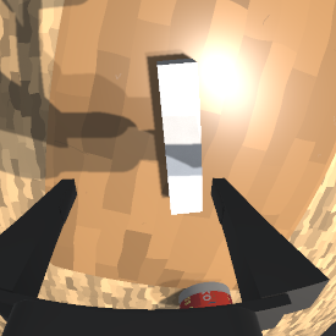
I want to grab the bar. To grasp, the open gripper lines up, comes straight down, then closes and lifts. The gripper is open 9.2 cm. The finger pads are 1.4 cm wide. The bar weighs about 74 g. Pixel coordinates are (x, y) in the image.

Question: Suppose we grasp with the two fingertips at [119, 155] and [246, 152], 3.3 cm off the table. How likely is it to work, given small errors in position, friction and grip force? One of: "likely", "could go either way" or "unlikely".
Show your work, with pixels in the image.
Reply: Way in: clear.
Between the pads: nothing. They close 0.8 cm short of it.
Answer: unlikely
